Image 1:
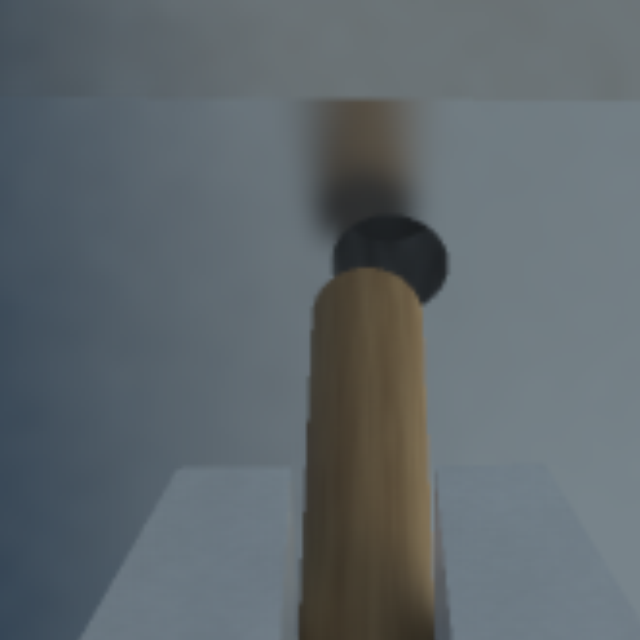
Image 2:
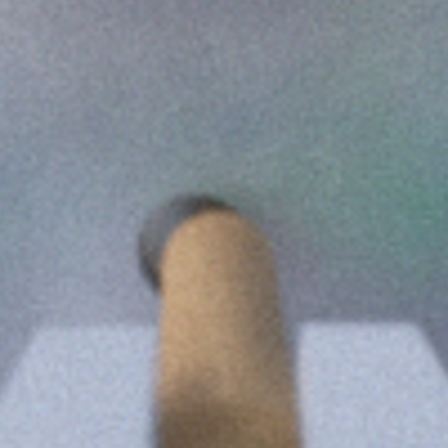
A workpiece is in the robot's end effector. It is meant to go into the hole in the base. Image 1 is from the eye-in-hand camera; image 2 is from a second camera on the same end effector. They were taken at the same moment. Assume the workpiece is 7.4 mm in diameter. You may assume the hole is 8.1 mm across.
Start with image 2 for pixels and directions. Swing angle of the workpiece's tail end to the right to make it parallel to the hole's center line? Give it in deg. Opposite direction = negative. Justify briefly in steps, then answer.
Tip at (220, 266)
30 mm back along its center line: (227, 392)
If it were straight, that would be at (219, 331)
The difference has a component of 6.6 px to the right
At about 18.49 px/mm, that's 6.6 / 18.49 = 0.4 mm
Its tail end leans asin(0.4 / 30) = 1° that way, so its tip points to the left
So: -1
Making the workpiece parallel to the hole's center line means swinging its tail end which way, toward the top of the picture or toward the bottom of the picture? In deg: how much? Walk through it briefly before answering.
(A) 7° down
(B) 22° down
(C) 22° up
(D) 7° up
Tip at (220, 266)
30 mm back along its center line: (227, 392)
If it were straight, that would be at (219, 331)
The difference has a component of 61.7 px toward the bottom of the picture
At about 18.17 px/mm, that's 61.7 / 18.17 = 3.4 mm
Its tail end leans asin(3.4 / 30) = 7° that way, so its tip points toward the top of the picture
So: D
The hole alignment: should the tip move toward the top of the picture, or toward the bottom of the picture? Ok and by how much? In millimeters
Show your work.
Tip at (220, 266), hole at (196, 252)
Gap along the axis ≈ 6.7 mm
Pushed straight in, it lands at (220, 255)
Its miss has a component of 3.3 px toward the bottom of the picture
Scale that way ≈ 14.39 px/mm
Offset = 3.3 / 14.39 = 0.2 mm
So: 0.2 mm up
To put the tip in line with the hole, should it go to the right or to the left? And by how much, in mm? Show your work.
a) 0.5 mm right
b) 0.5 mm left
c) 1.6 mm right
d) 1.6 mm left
Tip at (220, 266), hole at (196, 252)
Gap along the axis ≈ 6.7 mm
Pushed straight in, it lands at (220, 255)
Its miss has a component of 23.8 px to the right
Scale that way ≈ 14.5 px/mm
Offset = 23.8 / 14.5 = 1.6 mm
So: d
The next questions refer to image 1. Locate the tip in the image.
(367, 317)
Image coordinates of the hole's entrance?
(390, 265)
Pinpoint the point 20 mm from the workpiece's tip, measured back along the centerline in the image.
(367, 476)
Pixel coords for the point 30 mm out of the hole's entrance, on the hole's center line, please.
(400, 544)
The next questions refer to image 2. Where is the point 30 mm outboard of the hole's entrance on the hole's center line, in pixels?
(190, 311)
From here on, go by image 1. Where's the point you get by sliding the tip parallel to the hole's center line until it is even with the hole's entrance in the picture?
(366, 262)
